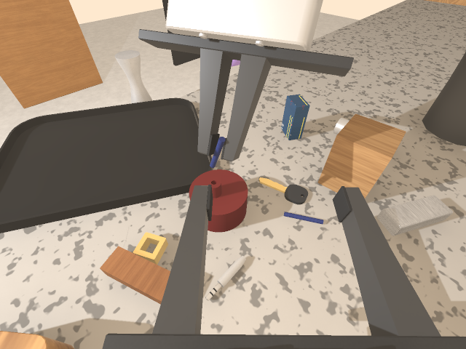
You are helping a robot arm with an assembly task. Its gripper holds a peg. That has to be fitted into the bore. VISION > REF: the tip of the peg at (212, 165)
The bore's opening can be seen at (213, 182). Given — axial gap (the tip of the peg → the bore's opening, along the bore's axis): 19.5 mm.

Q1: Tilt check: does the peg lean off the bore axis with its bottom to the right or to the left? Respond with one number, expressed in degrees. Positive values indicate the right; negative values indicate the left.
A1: -13

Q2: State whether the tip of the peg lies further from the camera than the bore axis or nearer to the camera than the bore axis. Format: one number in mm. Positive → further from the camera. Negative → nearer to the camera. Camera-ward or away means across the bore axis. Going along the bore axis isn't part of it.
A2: 0.1

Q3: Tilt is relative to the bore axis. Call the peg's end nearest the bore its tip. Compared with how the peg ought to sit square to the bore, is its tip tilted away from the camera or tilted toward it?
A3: Away from the camera
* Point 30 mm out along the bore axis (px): (211, 155)
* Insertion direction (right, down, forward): [0.00, 0.69, 0.73]
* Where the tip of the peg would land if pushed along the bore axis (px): (213, 182)
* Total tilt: 21 degrees
